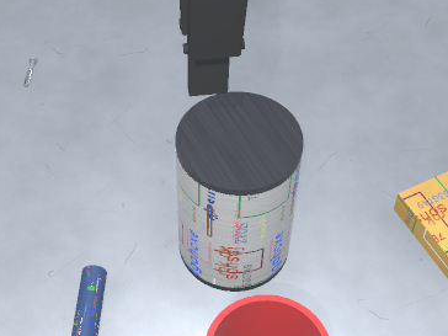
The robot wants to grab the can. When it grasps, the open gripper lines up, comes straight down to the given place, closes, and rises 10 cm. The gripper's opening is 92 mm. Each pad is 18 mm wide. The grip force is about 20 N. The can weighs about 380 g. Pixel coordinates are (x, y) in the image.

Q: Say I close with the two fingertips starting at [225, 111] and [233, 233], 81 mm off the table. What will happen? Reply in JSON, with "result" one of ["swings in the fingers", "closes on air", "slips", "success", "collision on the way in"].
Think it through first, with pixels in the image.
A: Way in: clear.
The fingers overlap it by 29 mm from their tips.
Width at the pads: 73 mm
Once gripped, the pads press on it head-on.
Weight: about 380 g
Center of mass: [236, 194], 5 mm horizontally from the middle of where it's gripped
The pads can hold that.
Answer: {"result": "success"}
